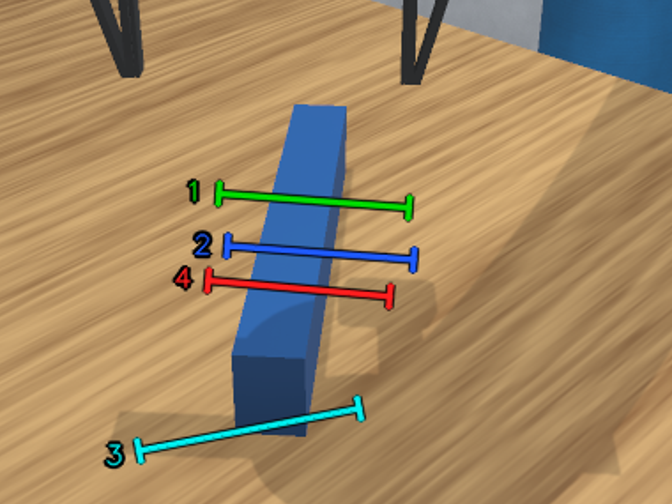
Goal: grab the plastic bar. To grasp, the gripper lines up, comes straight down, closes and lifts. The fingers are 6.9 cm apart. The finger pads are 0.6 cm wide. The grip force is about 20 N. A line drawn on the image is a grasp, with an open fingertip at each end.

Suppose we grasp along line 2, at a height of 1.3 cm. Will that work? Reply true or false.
true
